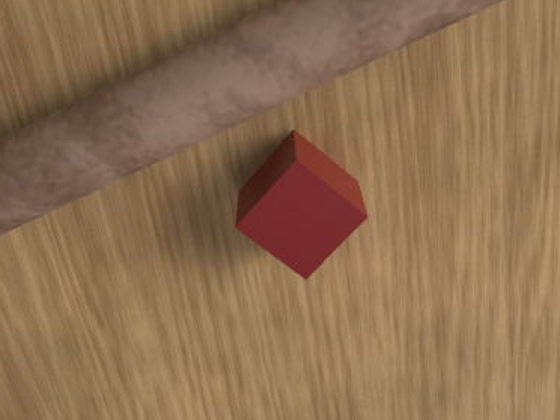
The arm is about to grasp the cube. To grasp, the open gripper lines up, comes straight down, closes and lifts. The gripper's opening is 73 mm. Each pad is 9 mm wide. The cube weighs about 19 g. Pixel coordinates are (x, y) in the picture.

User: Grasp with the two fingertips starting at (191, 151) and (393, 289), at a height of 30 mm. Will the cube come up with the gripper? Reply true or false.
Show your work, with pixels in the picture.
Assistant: Way in: clear.
Between the pads: nothing. They close 3 mm short of it.
Answer: false
